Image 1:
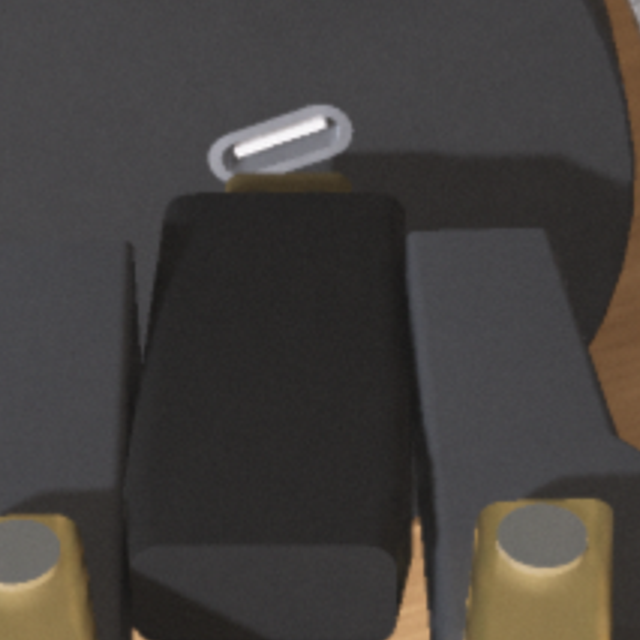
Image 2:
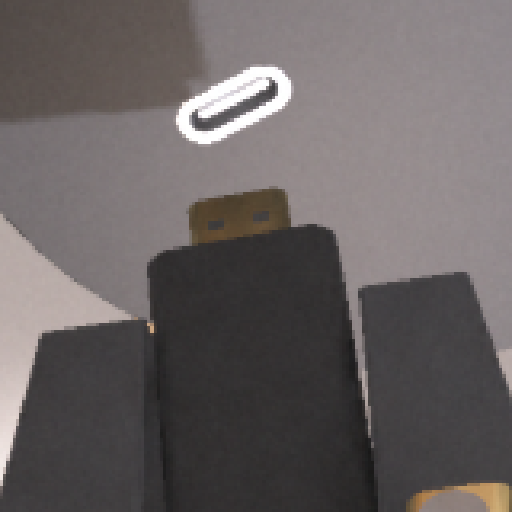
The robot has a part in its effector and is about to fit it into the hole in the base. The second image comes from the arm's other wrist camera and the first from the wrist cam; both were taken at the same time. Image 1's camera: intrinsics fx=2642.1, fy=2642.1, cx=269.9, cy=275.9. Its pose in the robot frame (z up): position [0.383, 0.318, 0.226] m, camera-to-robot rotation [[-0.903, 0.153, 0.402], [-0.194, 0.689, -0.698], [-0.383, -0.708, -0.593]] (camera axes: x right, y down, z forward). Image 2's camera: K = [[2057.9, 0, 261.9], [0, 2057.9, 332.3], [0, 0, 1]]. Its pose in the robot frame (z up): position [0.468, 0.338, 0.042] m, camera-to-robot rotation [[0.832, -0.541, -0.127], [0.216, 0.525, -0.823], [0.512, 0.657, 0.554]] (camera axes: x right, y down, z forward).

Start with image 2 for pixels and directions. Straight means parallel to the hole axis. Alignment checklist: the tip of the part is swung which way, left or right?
left
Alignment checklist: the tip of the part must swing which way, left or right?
right
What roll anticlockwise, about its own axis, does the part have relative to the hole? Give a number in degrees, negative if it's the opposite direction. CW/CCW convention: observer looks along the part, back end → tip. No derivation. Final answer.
-21
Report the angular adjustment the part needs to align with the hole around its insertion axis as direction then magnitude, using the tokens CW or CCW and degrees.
CCW 21
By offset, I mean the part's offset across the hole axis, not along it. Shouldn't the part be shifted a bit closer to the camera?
Yes
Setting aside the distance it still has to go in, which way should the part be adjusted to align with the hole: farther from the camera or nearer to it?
Nearer
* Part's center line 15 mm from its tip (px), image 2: [254, 340]
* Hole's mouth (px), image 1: [280, 145]
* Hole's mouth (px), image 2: [234, 104]
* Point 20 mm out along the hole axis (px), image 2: [236, 247]
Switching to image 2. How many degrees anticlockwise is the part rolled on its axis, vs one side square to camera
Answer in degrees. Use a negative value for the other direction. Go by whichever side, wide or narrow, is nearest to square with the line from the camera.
5
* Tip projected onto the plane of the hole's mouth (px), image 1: [285, 104]
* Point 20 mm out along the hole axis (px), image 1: [287, 334]
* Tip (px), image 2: [237, 202]
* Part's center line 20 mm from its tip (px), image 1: [279, 344]
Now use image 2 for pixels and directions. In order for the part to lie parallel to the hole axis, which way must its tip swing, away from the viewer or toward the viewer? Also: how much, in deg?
10° away
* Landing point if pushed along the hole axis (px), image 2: [236, 138]
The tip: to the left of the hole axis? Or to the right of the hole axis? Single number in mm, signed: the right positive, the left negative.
0.2
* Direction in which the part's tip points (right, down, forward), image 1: [0.03, -0.49, 0.87]
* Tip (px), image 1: [288, 187]
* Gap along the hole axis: 9.3 mm
